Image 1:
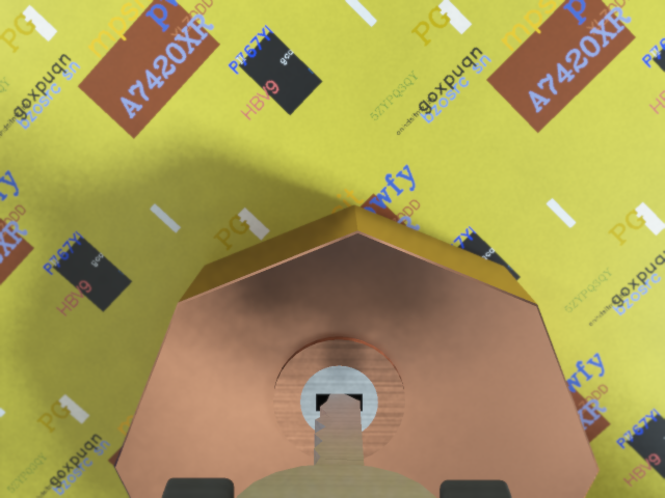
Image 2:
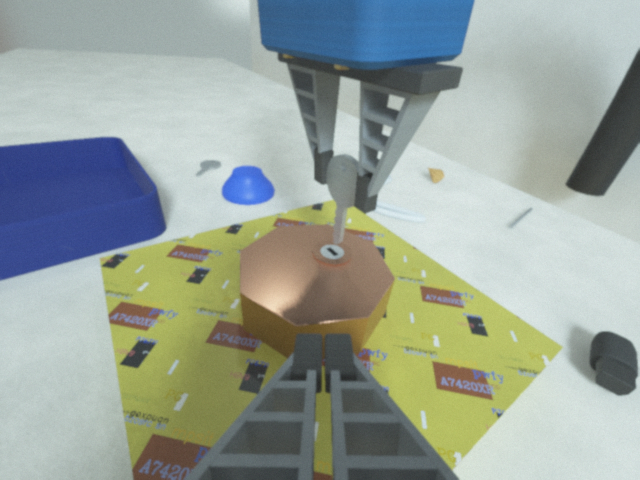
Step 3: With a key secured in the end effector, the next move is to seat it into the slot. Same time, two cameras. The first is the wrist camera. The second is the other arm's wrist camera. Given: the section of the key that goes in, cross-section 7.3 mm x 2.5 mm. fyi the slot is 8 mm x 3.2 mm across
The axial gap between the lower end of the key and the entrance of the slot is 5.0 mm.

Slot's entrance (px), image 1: (339, 402)
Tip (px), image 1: (337, 400)
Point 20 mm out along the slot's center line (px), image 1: (339, 459)
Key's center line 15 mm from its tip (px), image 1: (336, 443)
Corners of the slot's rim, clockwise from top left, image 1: (315, 393), (362, 393), (362, 411), (315, 411)
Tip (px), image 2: (336, 242)
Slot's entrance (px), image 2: (332, 251)
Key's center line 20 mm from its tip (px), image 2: (340, 211)
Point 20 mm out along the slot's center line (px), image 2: (336, 221)
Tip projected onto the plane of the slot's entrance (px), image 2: (335, 250)
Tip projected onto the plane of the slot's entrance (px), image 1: (337, 388)

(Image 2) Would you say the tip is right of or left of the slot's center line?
Right

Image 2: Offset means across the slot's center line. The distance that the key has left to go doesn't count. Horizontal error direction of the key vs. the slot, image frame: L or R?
R

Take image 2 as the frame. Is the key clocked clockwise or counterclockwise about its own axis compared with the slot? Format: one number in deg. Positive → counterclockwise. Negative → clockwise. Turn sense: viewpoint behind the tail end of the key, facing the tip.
0

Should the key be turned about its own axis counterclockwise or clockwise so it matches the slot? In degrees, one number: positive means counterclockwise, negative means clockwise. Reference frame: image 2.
0

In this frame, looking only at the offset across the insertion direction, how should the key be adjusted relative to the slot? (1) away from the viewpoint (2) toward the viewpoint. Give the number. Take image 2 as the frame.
2

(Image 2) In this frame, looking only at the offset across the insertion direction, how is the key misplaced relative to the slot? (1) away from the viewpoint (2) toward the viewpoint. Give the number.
1
